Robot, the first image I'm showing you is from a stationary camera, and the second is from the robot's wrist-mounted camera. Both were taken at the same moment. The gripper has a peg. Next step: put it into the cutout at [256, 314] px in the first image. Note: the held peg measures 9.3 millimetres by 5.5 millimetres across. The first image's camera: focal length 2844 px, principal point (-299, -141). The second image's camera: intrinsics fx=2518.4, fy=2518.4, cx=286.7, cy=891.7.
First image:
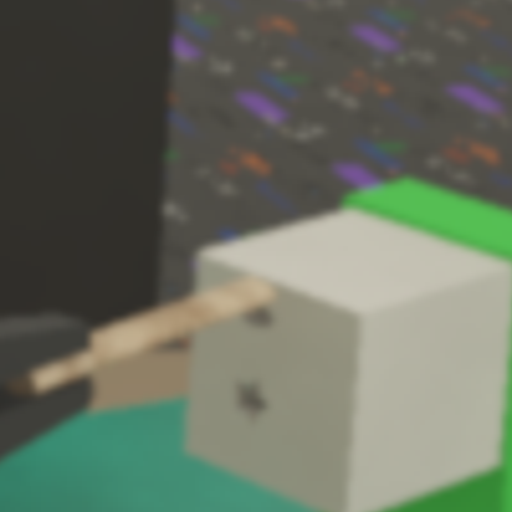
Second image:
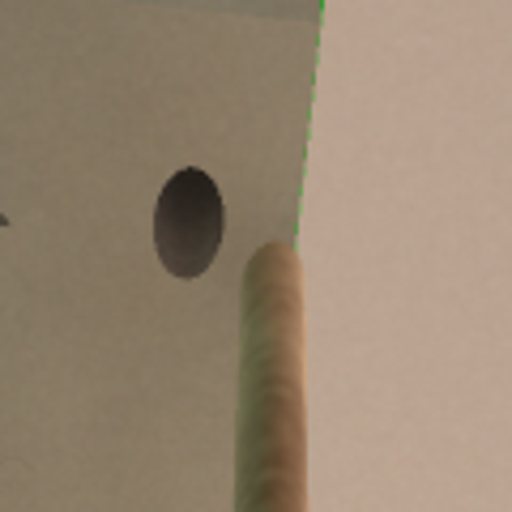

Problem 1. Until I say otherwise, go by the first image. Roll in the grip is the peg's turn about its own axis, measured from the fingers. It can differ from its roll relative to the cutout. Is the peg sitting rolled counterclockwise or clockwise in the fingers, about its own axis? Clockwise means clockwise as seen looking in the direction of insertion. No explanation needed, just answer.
Clockwise

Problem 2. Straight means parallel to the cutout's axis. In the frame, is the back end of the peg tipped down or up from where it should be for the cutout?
down

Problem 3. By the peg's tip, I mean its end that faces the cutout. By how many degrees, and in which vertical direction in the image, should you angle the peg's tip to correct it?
2.5° down

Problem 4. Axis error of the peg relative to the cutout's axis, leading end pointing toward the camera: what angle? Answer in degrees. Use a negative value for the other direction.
-6.3

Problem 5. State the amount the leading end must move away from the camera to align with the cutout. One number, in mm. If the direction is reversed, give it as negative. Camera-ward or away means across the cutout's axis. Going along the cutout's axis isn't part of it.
+7

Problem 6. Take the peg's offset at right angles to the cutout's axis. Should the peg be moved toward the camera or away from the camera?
away from the camera
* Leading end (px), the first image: (257, 290)
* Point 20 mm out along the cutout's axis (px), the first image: (193, 333)
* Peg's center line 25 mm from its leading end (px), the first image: (189, 316)
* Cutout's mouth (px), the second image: (188, 223)
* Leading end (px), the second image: (272, 292)
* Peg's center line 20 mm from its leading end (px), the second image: (271, 421)
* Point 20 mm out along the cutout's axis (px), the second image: (179, 320)
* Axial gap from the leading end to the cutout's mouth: 4 mm
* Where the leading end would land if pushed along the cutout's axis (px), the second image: (272, 272)
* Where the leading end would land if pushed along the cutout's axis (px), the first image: (270, 286)

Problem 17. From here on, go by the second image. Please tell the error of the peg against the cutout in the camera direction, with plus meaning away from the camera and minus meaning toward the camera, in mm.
+4 mm

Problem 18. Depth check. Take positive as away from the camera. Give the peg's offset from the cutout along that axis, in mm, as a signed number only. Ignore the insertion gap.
+4

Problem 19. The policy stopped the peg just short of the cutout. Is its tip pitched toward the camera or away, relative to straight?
Its tip is pitched toward the camera.

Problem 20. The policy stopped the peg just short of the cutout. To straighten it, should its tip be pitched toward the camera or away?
Its tip should be pitched away from the camera.
